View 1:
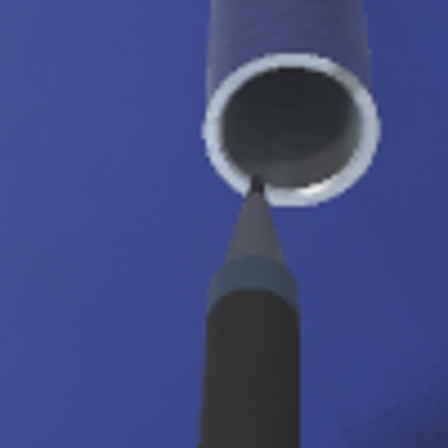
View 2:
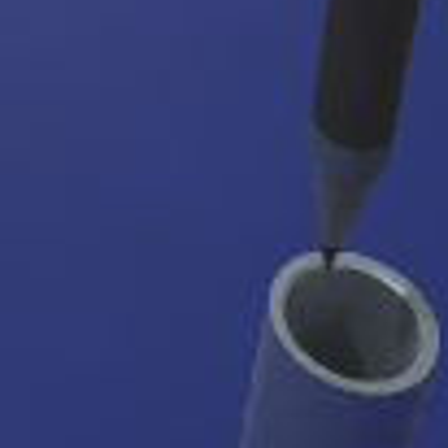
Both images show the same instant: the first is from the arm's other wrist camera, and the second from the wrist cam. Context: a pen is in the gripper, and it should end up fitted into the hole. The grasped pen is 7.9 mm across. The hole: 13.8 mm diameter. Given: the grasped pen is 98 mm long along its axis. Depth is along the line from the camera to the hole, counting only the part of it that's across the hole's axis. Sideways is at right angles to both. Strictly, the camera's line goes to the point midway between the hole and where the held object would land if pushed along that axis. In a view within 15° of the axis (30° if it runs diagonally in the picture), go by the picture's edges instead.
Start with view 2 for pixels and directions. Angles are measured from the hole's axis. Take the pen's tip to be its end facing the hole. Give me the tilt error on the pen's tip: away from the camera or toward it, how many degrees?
Away from the camera, 3°
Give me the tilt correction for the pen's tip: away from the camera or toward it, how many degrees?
Toward the camera, 3°
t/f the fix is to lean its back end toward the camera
false
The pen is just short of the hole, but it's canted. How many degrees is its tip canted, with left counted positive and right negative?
-2°
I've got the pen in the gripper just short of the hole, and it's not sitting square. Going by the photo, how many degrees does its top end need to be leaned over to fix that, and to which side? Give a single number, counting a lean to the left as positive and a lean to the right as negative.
-2°
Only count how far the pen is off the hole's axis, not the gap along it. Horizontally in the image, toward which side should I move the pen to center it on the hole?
The right.
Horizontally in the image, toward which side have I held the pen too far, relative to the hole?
The left.
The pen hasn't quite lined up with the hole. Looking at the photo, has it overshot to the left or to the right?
It has overshot to the left.
